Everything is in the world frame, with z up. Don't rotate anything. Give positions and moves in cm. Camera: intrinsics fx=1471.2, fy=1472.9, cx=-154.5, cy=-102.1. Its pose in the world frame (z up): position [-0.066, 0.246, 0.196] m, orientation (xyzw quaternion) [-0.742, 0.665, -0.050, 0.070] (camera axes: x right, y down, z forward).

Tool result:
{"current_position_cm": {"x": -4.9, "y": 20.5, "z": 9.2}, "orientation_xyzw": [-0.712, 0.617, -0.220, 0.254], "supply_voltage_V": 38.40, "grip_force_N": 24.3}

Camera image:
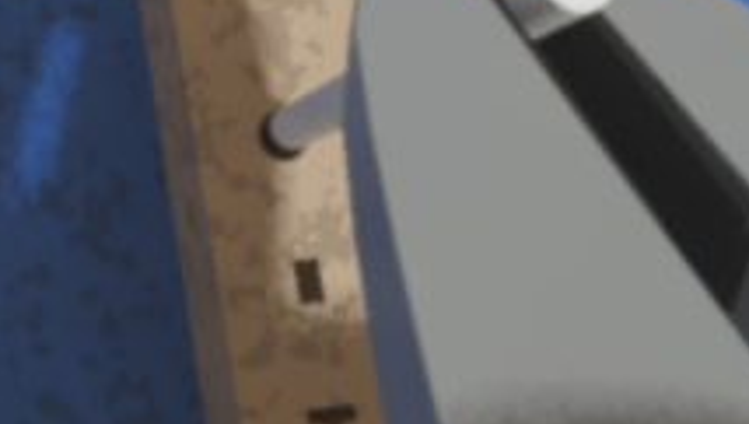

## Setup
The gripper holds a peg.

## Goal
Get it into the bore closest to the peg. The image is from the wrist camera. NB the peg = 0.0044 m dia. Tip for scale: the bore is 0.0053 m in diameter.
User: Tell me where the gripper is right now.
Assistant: {"x": -4.9, "y": 20.5, "z": 9.2}
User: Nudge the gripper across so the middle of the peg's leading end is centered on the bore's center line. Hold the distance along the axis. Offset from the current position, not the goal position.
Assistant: {"x": -0.1, "y": 0.0, "z": 0.0}
